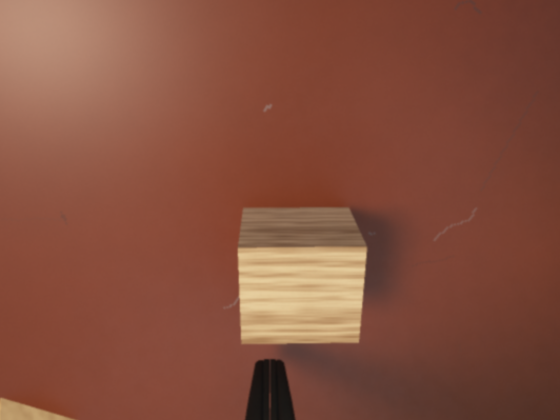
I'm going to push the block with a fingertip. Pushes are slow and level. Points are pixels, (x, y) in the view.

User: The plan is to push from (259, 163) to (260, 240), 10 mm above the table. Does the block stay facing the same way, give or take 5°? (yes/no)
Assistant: no
